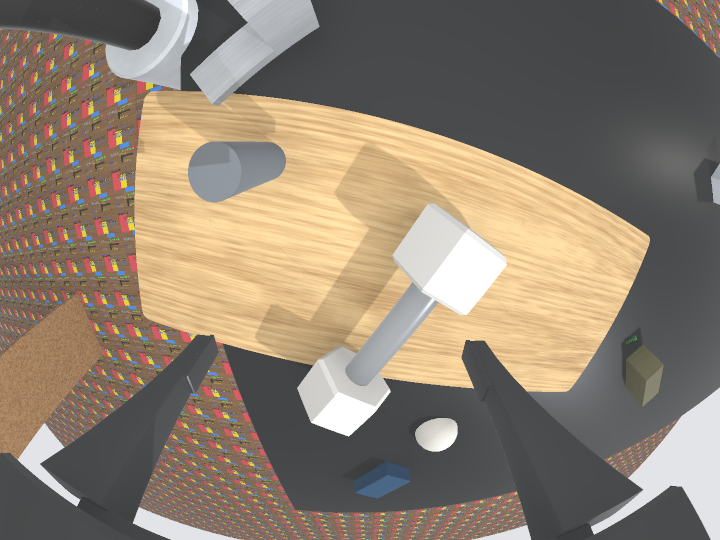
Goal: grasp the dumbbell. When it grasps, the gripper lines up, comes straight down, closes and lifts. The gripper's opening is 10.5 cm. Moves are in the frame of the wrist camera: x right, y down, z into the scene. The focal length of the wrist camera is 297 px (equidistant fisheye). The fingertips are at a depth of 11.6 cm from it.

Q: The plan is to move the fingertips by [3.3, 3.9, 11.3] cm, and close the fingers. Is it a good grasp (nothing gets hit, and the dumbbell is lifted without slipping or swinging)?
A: No.

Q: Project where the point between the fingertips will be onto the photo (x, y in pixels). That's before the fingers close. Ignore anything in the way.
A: [389, 358]

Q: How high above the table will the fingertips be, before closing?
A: 3.3 cm

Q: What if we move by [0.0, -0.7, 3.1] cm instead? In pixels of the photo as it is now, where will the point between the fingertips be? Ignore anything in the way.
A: [341, 320]

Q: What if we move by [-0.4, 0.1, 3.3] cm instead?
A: [334, 335]

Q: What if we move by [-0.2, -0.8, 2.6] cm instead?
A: [336, 320]

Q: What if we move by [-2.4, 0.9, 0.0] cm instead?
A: [279, 369]

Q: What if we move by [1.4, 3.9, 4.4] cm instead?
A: [368, 394]

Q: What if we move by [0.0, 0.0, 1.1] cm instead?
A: [338, 344]

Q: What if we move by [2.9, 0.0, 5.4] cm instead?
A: [393, 325]

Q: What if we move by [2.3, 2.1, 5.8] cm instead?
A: [382, 358]
